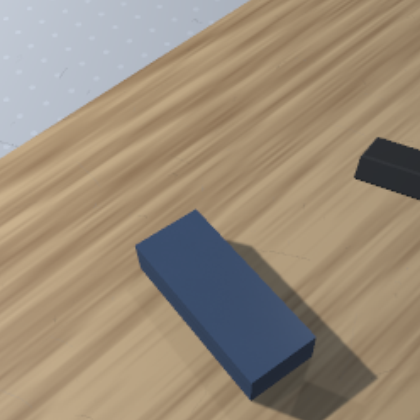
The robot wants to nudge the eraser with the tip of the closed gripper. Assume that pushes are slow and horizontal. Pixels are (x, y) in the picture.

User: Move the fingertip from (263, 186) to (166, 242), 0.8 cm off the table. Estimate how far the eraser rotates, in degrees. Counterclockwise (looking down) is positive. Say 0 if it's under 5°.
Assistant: 21
